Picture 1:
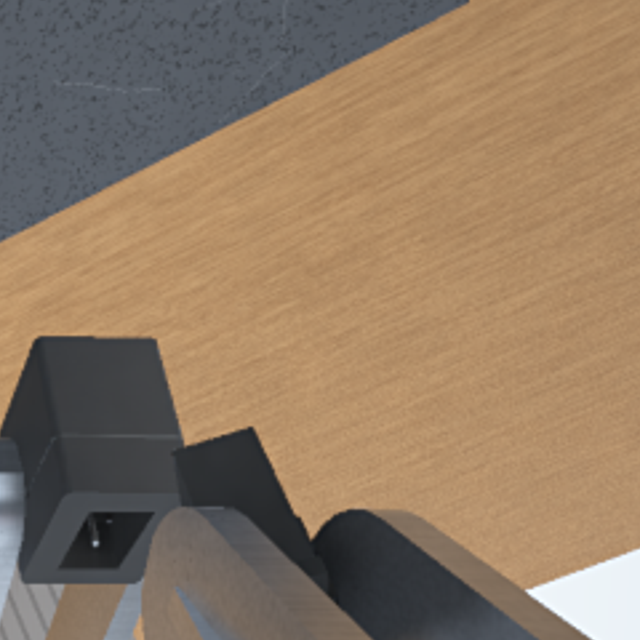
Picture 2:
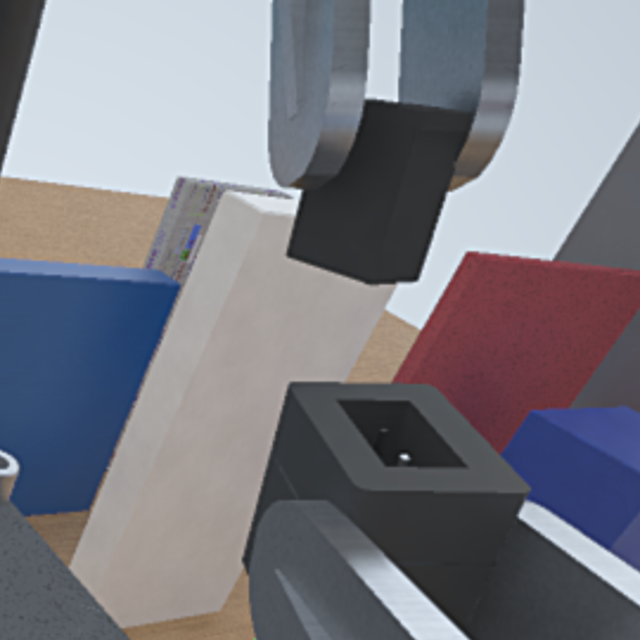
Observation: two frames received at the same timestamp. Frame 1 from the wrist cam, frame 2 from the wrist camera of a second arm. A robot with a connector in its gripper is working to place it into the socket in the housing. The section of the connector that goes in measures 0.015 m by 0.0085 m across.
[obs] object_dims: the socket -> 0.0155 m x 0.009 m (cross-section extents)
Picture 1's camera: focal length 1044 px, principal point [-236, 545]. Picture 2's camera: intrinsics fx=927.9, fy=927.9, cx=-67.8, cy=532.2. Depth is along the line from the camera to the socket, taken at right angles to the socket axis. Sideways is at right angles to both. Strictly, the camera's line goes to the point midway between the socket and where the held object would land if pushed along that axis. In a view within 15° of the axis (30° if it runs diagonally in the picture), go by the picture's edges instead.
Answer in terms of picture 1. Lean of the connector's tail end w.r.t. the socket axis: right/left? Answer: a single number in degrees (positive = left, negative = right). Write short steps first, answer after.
Leading end at [216, 476]
10 mm back along its center line: [246, 547]
If it were straight, that would be at [237, 552]
The difference has a component of 9.2 px right
At about 10.08 px/mm, that's 9.2 / 10.08 = 0.9 mm
Its tail end leans asin(0.9 / 10) = 5° that way, so its leading end points left
Answer: -5
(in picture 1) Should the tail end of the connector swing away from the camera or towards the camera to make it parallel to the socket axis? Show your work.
Leading end at [216, 476]
10 mm back along its center line: [246, 547]
If it were straight, that would be at [237, 552]
The difference has a component of 3.1 px towards the camera
At about 4.29 px/mm, that's 3.1 / 4.29 = 0.7 mm
Its tail end leans asin(0.7 / 10) = 4° that way, so its leading end points away from the camera
Answer: Away
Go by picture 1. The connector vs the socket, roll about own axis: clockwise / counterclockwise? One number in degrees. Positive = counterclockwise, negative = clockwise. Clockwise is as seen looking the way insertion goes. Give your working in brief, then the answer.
Across its leading end, its midline runs from [177, 488] to [255, 465]
Matched to the socket, that would run from [179, 477] to [252, 475]
So it's rolled about 25° counterclockwise
Answer: 25
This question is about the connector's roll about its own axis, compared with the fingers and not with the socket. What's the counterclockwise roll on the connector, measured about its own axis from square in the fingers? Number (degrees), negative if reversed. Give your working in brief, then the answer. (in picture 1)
Across its leading end, its midline runs from [177, 488] to [255, 465]
Square in the fingers, that would run from [179, 477] to [252, 475]
So it's rolled about 25° counterclockwise
Answer: 25
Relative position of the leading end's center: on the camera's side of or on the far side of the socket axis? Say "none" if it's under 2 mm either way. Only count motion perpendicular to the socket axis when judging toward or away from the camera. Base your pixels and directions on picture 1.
Camera's side
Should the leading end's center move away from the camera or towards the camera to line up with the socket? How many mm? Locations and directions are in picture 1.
24.5 mm away
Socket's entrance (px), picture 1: [104, 541]
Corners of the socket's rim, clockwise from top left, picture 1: [89, 511], [155, 512], [117, 569], [57, 568]
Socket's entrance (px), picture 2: [398, 431]
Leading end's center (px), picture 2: [349, 269]
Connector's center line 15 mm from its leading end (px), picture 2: [384, 148]
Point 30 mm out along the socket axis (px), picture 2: [496, 153]
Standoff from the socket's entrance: 8.6 mm
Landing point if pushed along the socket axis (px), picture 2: [332, 330]
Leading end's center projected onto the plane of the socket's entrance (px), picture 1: [199, 417]
